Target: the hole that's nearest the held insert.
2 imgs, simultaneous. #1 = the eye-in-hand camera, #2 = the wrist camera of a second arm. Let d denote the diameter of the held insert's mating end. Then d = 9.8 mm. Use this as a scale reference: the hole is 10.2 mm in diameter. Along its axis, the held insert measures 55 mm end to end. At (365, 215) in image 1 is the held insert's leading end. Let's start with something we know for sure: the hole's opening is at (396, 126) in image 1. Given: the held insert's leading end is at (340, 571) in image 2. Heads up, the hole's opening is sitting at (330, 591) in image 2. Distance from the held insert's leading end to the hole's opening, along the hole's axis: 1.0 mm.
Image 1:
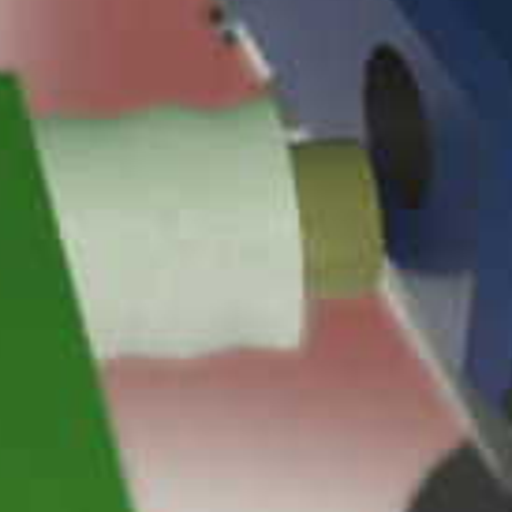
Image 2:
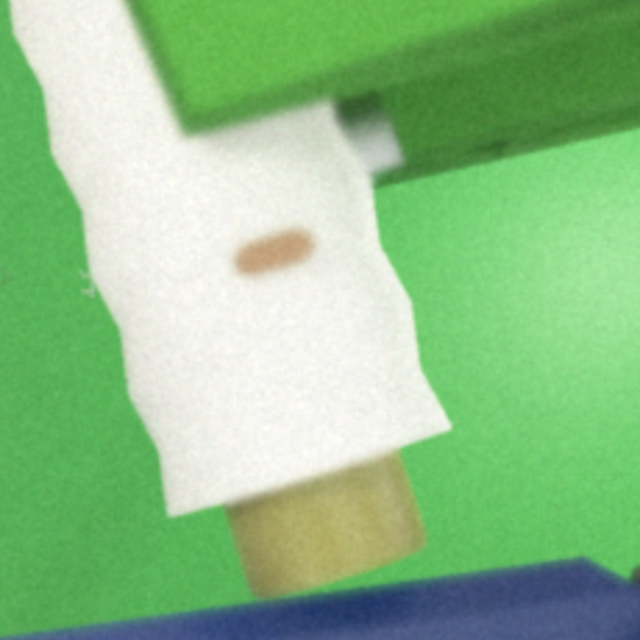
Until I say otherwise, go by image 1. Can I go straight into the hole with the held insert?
Not yet. Tilt the held insert's back end 4 degrees toward the bottom of the picture and 10 degrees to the near side, pivoting on its tip. Shift the held insert 5.0 mm toward the top of the picture and 5.6 mm to the near side. Then slide it straight in.
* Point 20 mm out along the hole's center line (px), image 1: (85, 174)
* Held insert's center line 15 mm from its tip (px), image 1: (130, 233)
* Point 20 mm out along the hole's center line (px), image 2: (278, 253)
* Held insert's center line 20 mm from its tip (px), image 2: (225, 216)
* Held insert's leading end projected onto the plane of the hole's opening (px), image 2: (343, 590)
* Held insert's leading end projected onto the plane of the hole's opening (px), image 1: (379, 212)
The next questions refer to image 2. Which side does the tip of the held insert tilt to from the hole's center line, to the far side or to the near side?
Far side
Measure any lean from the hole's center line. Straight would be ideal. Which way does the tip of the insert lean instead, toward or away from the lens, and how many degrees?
Away from the lens, 5°
